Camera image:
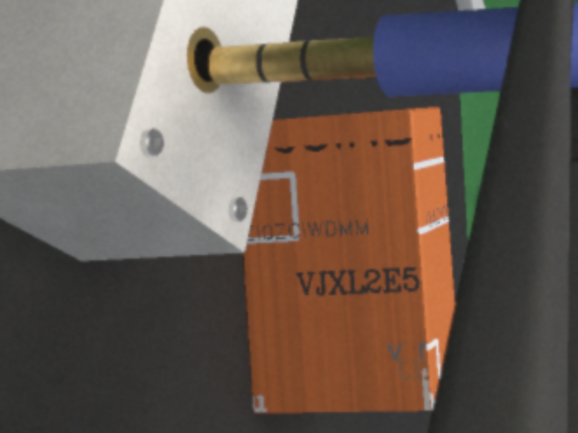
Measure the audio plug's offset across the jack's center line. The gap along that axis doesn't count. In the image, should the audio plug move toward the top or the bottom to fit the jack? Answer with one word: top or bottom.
top
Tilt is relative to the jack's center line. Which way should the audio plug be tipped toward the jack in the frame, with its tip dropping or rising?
dropping
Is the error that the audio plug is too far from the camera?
Yes
